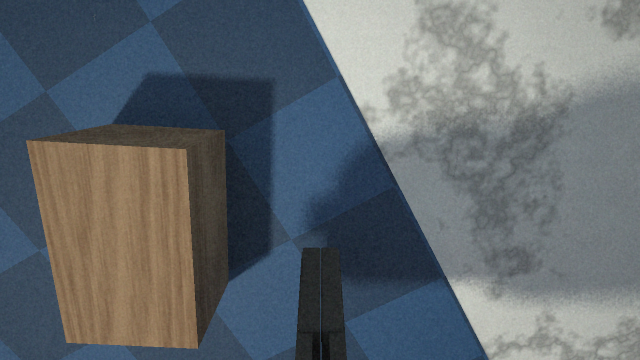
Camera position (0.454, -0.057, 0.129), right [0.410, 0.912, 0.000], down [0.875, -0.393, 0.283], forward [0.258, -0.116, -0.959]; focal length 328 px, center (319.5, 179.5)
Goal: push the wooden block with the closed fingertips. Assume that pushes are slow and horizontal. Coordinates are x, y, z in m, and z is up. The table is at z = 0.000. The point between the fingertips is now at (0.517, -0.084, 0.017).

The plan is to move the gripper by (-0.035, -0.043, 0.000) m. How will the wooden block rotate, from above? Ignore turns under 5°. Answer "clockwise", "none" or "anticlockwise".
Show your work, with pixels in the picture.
The push goes from (320, 266) to (177, 232).
In the picture, it goes mostly left.
The center of mass is at (151, 228). Projected to the push's height, it's at (154, 225).
The push's line passes through the center of mass.
Pushing left, through the center of mass, slides it with almost no turn.
Answer: none
